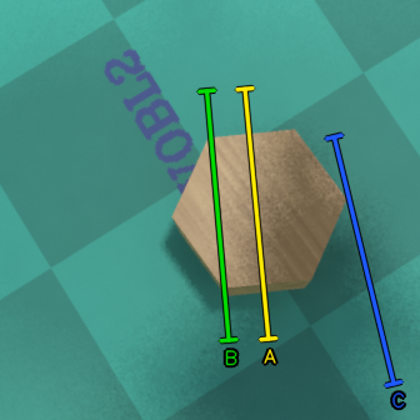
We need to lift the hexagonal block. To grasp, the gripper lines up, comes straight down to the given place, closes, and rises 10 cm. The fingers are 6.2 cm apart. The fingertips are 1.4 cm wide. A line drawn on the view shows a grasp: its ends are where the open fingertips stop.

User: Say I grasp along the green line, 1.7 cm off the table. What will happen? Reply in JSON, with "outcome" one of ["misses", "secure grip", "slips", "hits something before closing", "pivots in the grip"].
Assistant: {"outcome": "secure grip"}
